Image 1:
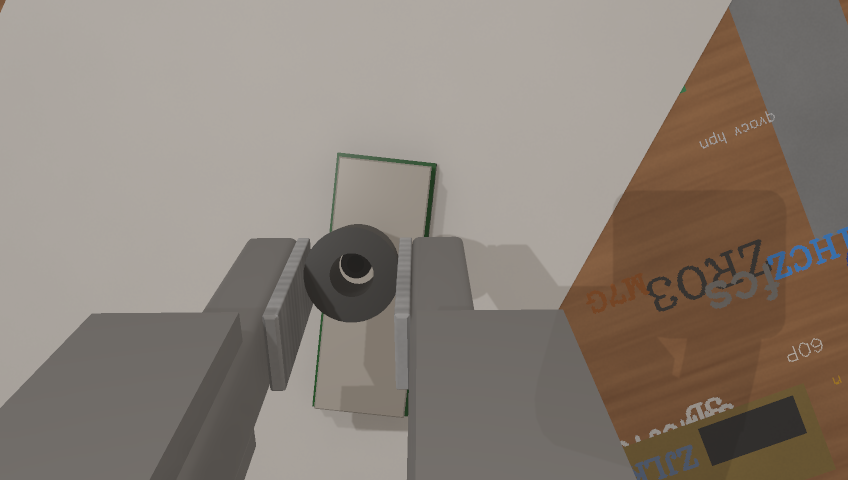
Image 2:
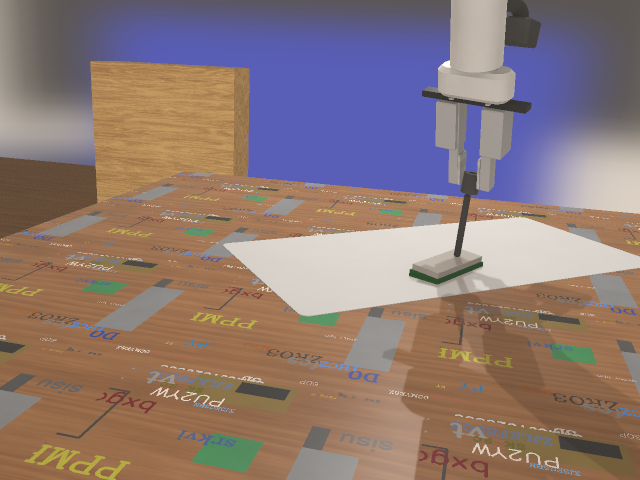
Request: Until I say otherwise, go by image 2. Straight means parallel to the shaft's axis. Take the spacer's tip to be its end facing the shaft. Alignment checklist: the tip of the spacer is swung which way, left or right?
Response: left
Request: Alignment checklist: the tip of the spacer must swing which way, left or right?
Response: right
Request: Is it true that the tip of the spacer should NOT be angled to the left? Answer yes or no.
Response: yes
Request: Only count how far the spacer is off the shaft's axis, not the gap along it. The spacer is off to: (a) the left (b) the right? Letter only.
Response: b
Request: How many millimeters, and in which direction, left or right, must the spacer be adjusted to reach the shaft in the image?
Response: 0.7 mm, left
